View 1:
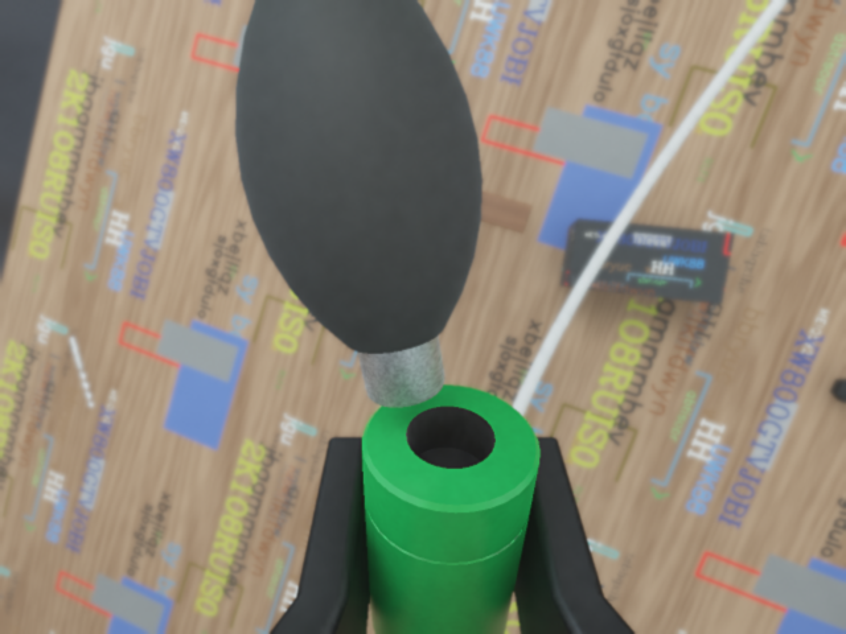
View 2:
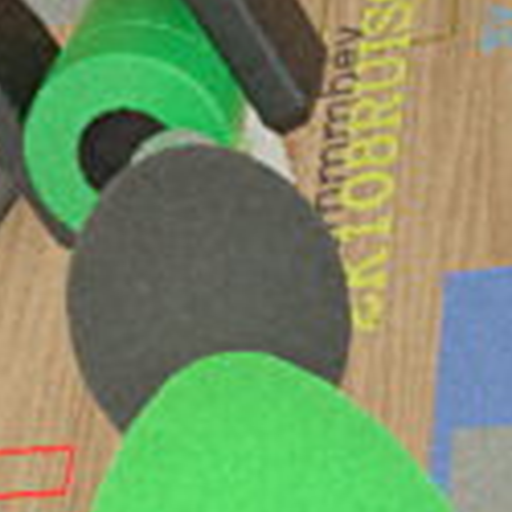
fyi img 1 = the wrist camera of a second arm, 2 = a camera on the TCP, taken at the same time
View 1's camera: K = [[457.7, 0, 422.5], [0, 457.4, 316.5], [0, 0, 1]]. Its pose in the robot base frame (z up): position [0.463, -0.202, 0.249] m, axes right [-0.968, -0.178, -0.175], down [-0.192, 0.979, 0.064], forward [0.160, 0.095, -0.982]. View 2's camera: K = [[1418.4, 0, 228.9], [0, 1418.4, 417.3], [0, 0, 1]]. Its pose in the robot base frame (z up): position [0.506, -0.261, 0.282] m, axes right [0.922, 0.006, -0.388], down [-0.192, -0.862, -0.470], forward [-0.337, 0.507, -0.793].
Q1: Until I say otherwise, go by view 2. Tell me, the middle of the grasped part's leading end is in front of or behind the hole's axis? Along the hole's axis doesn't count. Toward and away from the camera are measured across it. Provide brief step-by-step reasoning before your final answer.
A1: View 2: tip at [178, 173], hole at [128, 157]
View 1: tip at [406, 386], hole at [450, 434]
Let g be the gap along the axis, d the offset away from view 2's camera, and s the offset to the right in view 2
s ≈ 4.0 mm
In view 2 it looks -0.3 mm out along the axis: 0.46 g + 0.89 d - 0.03 s = -0.3
In view 1 it looks 4.0 mm out along the axis: 0.74 g + 0.47 d + 0.49 s = 4.0
Solving: g = 4.3 mm, d = -2.4 mm
Final answer: In front
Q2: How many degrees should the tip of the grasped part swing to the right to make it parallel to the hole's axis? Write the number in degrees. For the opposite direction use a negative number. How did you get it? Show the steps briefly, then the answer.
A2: Tip at [178, 173]
30 mm back along its center line: [229, 403]
If it were straight, that would be at [112, 402]
The difference has a component of 111.0 px to the right
At about 17.21 px/mm, that's 111.0 / 17.21 = 6.4 mm
Its rear end leans asin(6.4 / 30) = 12° that way, so its tip points to the left
Final answer: 12
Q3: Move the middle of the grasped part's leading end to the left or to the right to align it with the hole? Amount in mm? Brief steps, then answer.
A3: Tip at [178, 173], hole at [128, 157]
Gap along the axis ≈ 4.2 mm
Pushed straight in, it lands at [185, 149]
Its miss has a component of 52.0 px to the right
Scale that way ≈ 12.94 px/mm
Offset = 52.0 / 12.94 = 4.0 mm
Final answer: Left, 4.0 mm
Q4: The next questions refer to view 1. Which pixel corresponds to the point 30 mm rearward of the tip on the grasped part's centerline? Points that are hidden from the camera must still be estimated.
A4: [333, 14]
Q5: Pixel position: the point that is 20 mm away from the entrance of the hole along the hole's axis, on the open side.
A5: [465, 228]
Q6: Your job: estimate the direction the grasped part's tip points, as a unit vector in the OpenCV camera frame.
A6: [0.16, 0.92, 0.35]
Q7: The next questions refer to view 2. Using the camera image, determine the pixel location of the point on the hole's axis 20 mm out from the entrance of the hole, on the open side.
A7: [81, 287]
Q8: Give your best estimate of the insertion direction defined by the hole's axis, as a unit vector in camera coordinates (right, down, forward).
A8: [0.10, -0.58, 0.81]
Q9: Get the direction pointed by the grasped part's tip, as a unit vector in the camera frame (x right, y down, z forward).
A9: [-0.13, -0.58, 0.80]
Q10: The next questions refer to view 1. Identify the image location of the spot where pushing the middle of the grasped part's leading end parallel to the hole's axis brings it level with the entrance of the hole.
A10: [406, 421]
